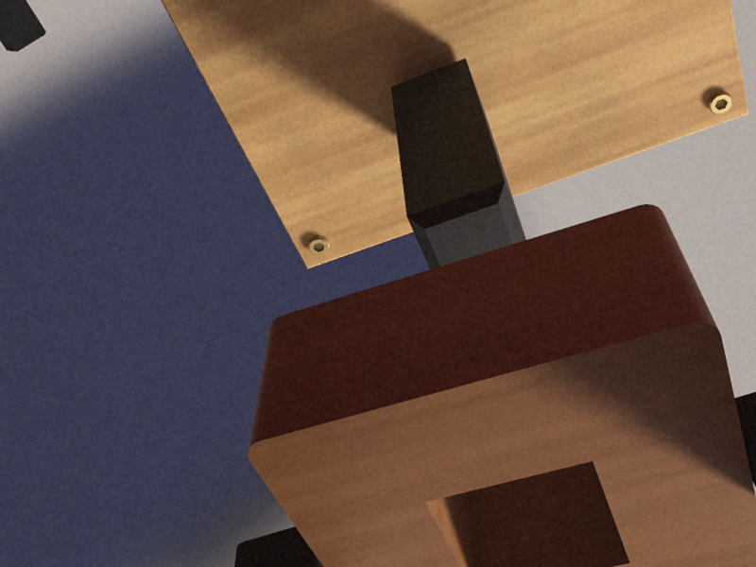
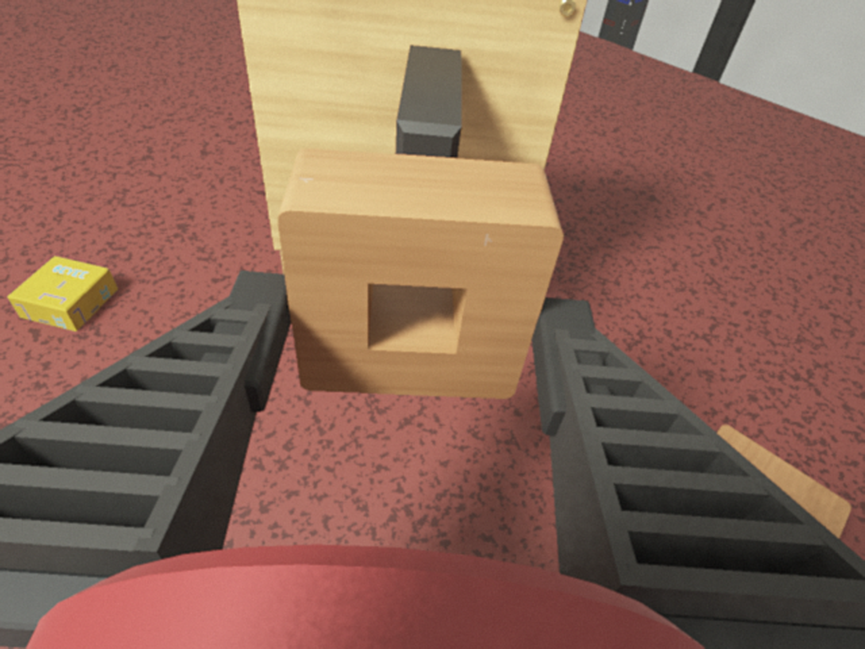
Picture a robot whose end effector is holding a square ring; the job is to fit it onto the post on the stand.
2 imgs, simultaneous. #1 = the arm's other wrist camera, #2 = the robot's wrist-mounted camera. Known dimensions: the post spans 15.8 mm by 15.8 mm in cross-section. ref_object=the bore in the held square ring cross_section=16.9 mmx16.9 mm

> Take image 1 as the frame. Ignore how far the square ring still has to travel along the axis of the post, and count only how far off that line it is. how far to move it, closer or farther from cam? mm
farther, 1.7 mm

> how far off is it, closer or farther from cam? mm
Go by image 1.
closer, 1.7 mm

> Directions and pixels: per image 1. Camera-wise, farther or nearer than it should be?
Nearer

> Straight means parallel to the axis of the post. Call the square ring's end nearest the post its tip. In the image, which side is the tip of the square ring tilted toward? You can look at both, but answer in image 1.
Right

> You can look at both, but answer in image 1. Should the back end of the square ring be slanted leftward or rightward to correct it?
It should be slanted rightward.
